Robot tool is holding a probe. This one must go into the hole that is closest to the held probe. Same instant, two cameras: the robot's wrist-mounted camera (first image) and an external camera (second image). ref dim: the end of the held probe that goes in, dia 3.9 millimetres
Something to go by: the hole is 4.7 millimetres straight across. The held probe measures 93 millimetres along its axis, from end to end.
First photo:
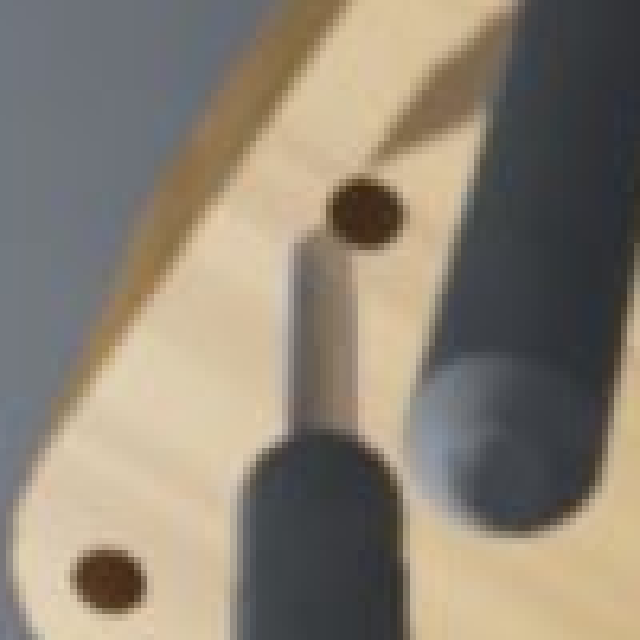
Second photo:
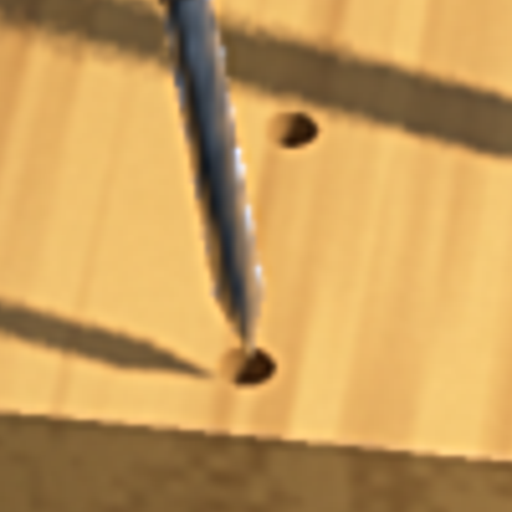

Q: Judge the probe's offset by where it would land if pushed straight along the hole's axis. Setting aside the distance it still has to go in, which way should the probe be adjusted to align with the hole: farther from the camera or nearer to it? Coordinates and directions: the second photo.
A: Farther
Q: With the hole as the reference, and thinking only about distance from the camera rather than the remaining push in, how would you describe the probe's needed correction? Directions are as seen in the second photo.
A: Further from the camera
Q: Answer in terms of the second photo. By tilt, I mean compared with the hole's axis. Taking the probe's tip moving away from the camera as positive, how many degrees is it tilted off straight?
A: -6°
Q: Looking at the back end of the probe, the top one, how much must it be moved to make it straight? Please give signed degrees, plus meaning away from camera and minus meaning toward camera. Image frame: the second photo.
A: -6°
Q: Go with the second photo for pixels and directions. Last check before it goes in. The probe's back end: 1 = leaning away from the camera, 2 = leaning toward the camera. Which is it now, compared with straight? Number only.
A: 1
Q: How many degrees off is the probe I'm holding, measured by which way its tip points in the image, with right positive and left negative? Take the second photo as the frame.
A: 9°
